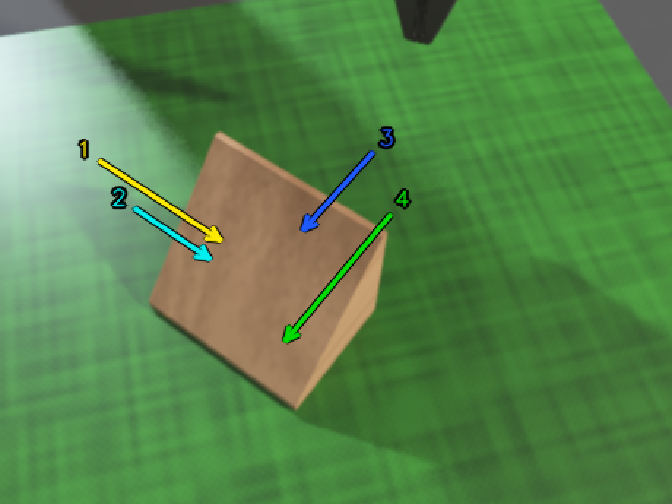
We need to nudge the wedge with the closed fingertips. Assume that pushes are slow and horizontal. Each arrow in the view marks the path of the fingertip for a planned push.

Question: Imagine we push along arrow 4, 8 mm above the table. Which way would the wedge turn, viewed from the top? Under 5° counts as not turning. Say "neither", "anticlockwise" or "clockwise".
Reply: clockwise

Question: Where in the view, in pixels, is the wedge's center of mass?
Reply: (272, 269)

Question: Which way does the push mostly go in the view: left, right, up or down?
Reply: down

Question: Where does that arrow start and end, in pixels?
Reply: From (390, 215) to (286, 340)
